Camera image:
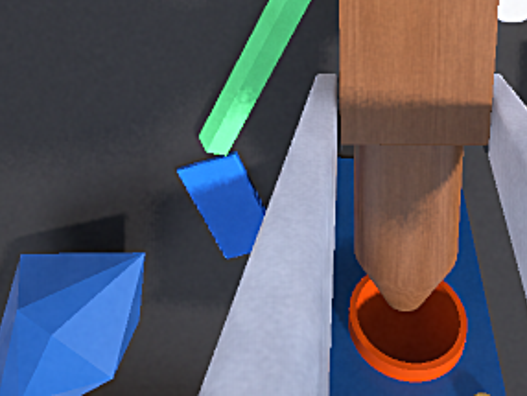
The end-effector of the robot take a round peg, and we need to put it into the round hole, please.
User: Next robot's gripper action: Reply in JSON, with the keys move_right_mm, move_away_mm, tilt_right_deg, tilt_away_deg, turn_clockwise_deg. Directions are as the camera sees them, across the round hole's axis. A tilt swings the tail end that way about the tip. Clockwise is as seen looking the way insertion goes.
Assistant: {"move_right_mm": 1.6, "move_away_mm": 1.7, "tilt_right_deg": 6, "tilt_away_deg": -3, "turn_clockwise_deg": 0}
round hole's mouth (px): (408, 313)
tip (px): (404, 295)
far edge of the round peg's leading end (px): (406, 280)
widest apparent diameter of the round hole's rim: 107 px
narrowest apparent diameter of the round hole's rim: 89 px
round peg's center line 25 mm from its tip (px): (406, 203)
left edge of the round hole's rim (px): (357, 299)
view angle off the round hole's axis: 40.0°
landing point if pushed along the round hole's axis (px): (400, 317)
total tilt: 6.9°
